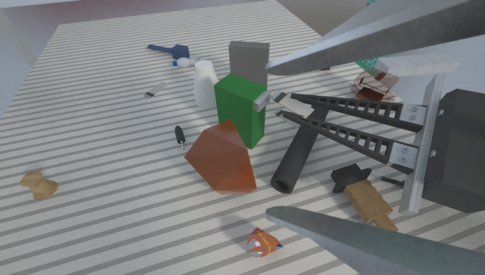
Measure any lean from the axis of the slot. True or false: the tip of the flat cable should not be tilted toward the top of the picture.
True
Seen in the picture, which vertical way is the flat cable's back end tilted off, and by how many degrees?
Down, 7°
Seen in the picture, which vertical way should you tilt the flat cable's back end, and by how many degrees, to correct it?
Up, 7°
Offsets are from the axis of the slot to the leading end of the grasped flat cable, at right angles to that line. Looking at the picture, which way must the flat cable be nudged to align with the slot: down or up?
Down
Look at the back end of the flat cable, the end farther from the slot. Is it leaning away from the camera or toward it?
Toward it
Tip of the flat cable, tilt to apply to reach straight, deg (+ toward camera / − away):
9°
